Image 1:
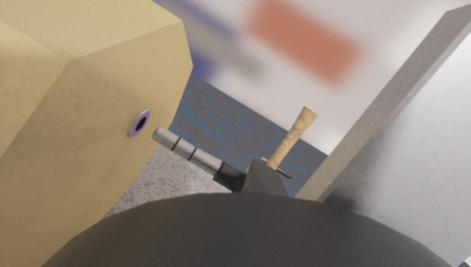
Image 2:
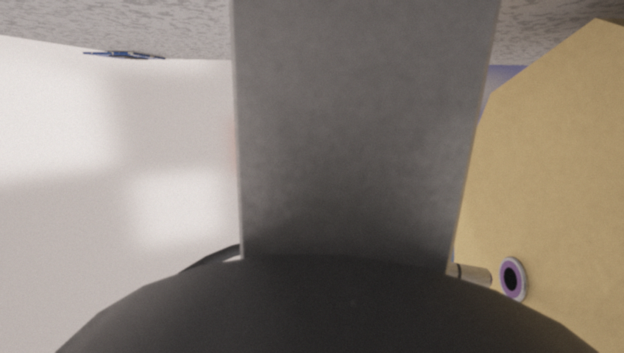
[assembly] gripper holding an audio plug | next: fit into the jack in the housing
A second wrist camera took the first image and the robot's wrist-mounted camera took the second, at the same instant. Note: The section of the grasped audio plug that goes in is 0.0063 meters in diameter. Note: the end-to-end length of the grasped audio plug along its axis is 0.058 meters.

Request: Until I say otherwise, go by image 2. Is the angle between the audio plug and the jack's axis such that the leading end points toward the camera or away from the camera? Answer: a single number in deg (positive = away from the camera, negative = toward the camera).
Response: -2

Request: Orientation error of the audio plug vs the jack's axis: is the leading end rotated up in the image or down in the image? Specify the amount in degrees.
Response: 6° down

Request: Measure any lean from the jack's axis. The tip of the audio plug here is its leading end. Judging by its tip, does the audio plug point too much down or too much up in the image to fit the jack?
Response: down
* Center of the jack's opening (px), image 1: (140, 123)
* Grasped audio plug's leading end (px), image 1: (154, 131)
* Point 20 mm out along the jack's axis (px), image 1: (184, 149)
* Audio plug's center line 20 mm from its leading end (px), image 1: (198, 157)
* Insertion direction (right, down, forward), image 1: [-0.85, -0.52, -0.07]
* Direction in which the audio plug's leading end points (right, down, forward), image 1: [-0.83, -0.54, -0.17]
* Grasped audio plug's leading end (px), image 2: (488, 279)
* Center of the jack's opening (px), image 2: (510, 278)
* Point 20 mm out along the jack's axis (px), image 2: (441, 273)
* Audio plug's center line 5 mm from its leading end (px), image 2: (471, 276)
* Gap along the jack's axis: 6.3 mm
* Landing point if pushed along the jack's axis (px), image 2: (510, 281)
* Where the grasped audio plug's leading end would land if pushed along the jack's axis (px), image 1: (140, 123)

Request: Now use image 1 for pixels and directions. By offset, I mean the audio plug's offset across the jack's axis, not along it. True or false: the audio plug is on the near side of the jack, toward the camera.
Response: True

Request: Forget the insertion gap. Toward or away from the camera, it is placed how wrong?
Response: Too much toward the camera
